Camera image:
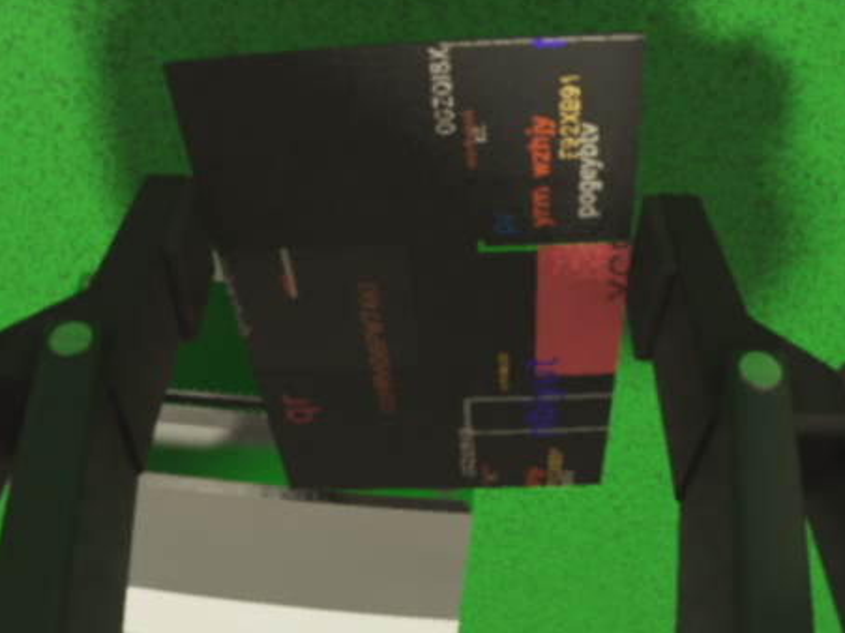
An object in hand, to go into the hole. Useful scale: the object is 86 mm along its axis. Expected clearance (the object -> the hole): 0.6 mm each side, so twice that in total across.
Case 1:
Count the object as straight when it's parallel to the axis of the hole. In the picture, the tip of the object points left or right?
right
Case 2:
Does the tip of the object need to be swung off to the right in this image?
No.
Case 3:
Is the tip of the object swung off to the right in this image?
Yes.
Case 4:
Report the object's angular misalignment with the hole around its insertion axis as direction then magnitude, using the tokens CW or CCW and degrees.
CCW 2
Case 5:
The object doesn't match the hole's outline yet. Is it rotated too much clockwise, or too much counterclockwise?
It's rotated too much counterclockwise.
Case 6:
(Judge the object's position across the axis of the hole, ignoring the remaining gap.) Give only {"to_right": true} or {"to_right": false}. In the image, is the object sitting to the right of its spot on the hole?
{"to_right": true}
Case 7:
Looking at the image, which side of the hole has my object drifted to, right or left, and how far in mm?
Right, 27.3 mm
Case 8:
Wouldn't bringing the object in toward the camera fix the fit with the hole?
No
